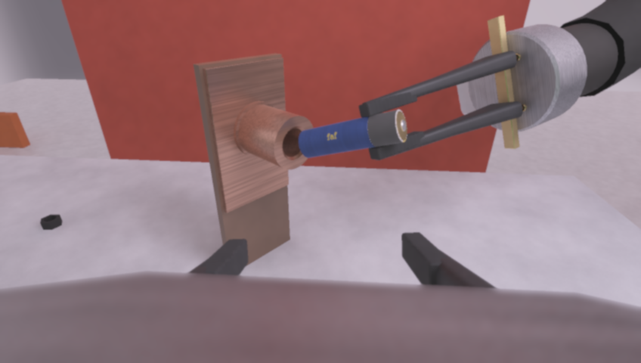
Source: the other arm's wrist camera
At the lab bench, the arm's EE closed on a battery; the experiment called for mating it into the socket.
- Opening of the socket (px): [295, 143]
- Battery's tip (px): [306, 144]
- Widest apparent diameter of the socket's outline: 30 px
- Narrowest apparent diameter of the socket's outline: 20 px
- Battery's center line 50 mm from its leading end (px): [376, 130]
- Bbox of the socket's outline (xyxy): [284, 128, 305, 157]
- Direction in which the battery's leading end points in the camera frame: [-0.84, 0.09, 0.54]
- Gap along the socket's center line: 9.8 mm
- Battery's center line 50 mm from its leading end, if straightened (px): [368, 166]

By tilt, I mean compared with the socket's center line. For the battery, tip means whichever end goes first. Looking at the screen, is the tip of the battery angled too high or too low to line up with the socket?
Too low

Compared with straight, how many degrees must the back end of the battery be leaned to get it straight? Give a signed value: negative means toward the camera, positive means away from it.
-4°

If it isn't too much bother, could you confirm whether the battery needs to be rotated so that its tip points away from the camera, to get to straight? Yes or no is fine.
Yes
